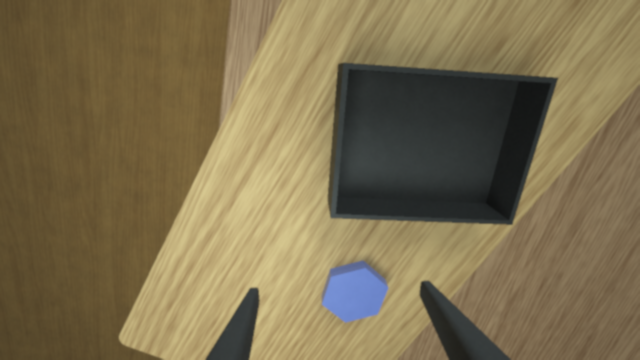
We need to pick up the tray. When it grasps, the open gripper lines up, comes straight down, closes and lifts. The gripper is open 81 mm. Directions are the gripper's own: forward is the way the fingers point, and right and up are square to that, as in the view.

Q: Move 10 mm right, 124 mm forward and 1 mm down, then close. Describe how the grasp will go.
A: It's held firmly, and lifts cleanly.
